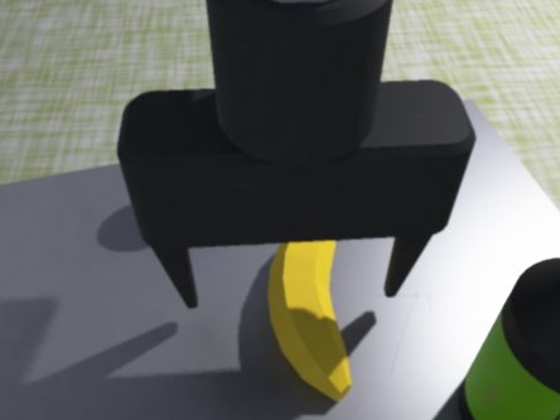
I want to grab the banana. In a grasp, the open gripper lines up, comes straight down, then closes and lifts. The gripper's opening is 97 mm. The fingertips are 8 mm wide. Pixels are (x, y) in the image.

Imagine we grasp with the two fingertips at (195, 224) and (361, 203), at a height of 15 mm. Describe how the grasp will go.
The fingers miss it, and close on air.
